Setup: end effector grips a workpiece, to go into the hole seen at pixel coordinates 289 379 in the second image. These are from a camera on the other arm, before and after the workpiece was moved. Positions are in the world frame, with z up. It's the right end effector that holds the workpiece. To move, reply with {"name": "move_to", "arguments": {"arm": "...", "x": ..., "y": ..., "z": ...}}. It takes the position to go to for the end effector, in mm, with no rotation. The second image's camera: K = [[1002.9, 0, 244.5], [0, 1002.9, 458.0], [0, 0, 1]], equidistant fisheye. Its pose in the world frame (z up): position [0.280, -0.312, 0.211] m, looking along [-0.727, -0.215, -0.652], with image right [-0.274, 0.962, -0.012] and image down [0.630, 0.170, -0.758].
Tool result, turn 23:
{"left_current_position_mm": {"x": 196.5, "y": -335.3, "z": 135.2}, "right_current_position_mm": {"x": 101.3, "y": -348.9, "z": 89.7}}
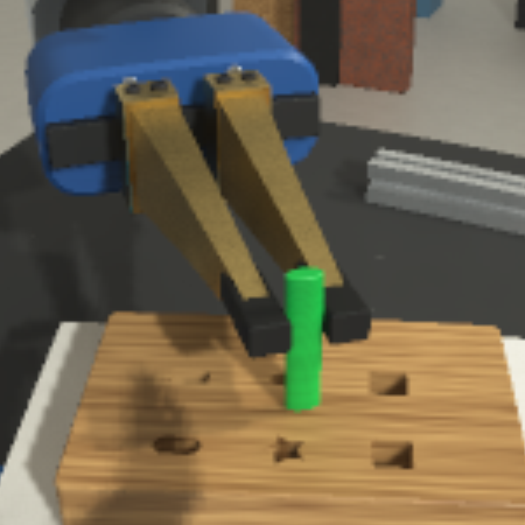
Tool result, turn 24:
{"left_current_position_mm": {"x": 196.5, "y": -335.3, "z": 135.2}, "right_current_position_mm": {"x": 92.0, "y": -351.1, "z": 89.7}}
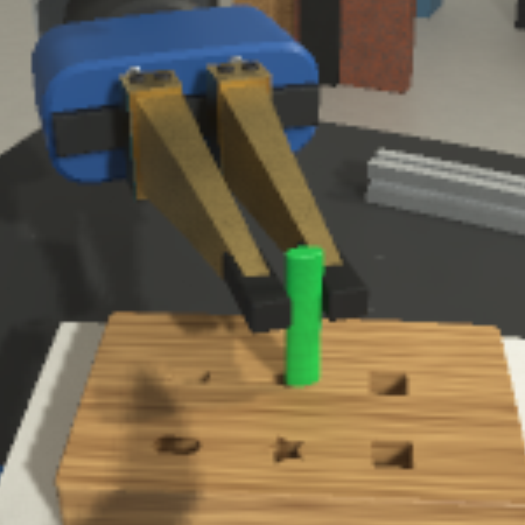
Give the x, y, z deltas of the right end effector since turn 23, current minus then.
{"x": -9.3, "y": -2.2, "z": 0.0}
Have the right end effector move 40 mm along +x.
{"name": "move_to", "arguments": {"arm": "right", "x": 132.0, "y": -351.1, "z": 89.7}}
